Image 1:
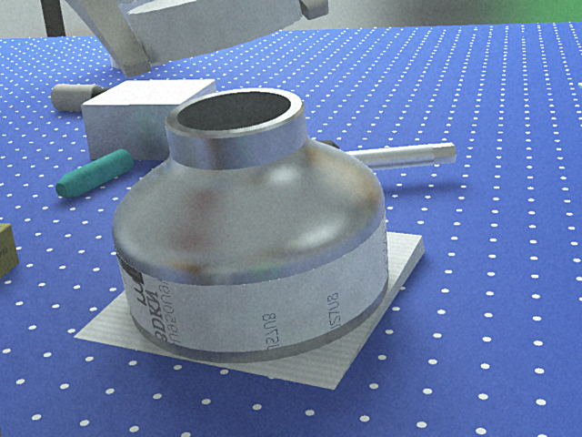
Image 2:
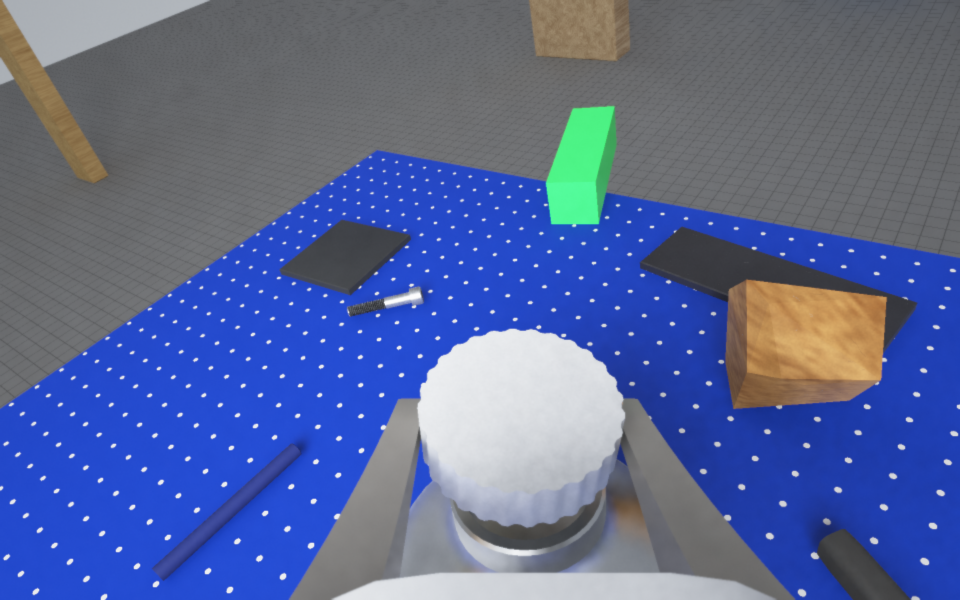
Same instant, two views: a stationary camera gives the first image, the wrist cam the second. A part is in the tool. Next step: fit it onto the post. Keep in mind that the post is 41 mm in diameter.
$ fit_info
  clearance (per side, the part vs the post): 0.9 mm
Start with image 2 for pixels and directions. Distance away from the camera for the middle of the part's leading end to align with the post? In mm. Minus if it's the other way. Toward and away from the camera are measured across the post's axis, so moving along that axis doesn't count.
3
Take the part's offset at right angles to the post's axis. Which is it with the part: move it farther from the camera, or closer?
Move it farther from the camera, 3 mm.
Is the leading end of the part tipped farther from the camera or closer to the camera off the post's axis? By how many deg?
farther, 7°
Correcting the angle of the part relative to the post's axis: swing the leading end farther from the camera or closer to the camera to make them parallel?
closer
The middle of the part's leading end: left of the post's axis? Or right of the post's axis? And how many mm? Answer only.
0 mm
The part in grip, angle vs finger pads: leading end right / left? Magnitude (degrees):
0°
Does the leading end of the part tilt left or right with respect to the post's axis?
left
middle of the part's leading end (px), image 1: (222, 37)
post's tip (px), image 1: (234, 109)
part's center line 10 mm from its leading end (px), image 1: (212, 1)
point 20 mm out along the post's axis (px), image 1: (224, 41)
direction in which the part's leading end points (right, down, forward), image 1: [0.25, 0.90, 0.37]
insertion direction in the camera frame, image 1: [0.10, 0.89, 0.45]
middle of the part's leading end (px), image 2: (519, 436)
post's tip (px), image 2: (526, 483)
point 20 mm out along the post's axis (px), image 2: (520, 430)
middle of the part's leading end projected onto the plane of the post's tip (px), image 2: (525, 491)
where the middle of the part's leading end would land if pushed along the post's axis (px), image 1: (232, 107)
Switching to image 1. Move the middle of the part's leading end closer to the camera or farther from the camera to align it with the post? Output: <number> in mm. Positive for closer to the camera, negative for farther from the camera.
3
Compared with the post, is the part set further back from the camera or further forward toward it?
Further back
